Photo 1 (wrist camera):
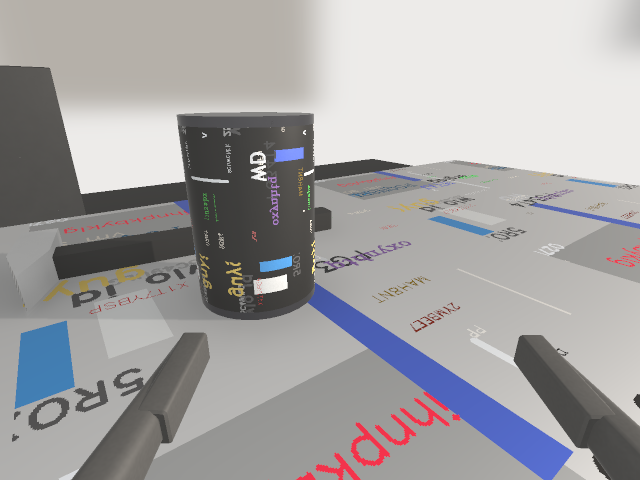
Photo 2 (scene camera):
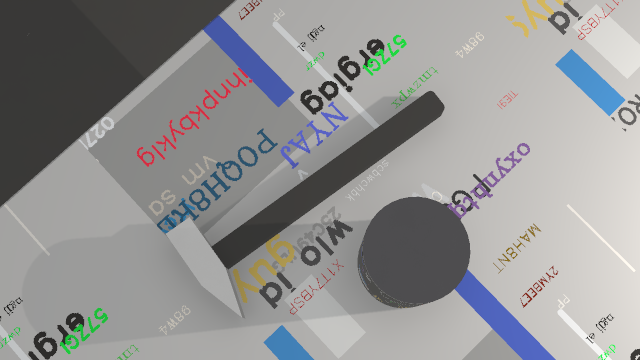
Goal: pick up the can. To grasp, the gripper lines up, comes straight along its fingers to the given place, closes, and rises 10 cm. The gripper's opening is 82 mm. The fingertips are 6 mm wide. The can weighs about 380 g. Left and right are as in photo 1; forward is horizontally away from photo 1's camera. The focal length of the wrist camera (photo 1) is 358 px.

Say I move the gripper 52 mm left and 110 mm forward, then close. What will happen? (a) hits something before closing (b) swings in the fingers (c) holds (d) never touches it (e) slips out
e

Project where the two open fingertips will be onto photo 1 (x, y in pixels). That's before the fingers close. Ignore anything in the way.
[173, 219] and [320, 220]

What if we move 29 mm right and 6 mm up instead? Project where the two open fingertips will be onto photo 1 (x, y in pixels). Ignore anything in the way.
[316, 327] and [630, 330]

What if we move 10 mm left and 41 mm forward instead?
[213, 277] and [431, 278]

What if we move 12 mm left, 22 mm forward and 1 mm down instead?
[192, 304] and [444, 306]

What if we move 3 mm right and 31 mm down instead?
[229, 429] and [504, 432]

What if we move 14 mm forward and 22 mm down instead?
[228, 373] and [480, 375]

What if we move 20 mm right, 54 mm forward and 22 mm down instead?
[297, 307] and [487, 308]
